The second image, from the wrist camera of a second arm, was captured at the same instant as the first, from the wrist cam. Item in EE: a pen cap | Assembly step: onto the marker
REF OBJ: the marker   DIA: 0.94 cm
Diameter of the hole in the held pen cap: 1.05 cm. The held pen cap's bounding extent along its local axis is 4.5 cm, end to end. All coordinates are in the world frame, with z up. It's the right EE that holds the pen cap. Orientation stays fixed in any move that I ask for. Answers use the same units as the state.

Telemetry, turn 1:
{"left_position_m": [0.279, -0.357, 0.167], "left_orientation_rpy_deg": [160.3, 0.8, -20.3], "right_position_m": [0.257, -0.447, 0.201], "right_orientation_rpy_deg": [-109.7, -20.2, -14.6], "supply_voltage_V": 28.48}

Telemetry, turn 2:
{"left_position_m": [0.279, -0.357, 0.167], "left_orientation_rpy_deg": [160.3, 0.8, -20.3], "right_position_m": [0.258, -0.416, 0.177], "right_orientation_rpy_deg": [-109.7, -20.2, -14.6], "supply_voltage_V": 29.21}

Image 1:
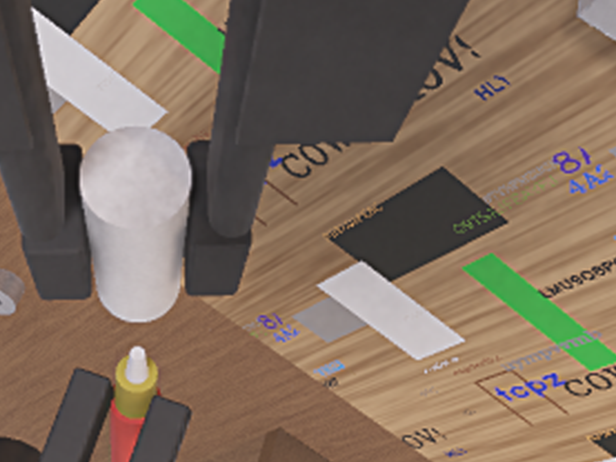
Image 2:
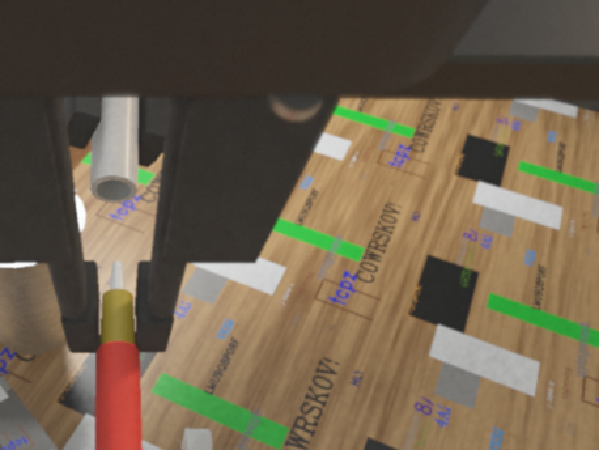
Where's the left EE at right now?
[0.279, -0.357, 0.167]
